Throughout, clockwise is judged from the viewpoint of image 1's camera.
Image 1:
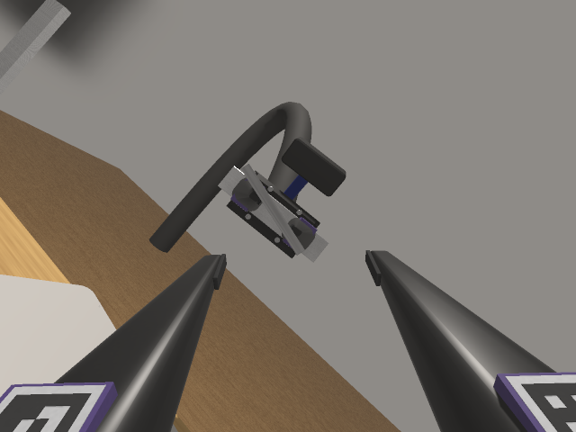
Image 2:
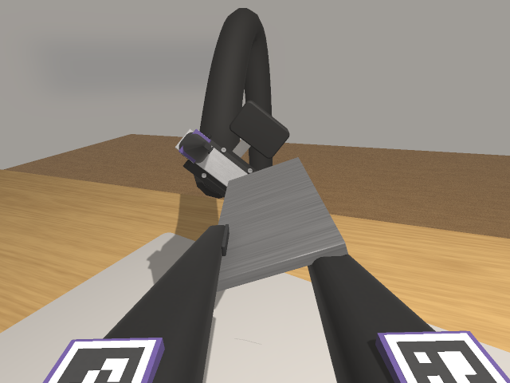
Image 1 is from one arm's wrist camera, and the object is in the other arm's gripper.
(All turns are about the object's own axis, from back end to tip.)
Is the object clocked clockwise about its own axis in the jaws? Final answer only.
Yes
